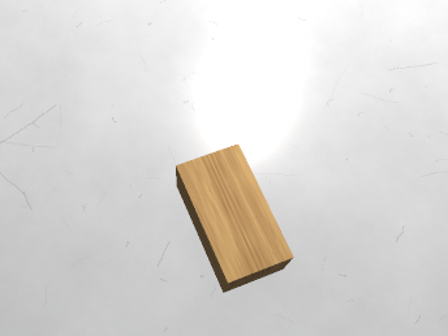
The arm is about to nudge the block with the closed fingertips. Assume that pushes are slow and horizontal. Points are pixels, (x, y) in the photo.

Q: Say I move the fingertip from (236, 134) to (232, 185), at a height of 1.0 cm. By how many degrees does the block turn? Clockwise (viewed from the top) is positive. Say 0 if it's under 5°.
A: 0
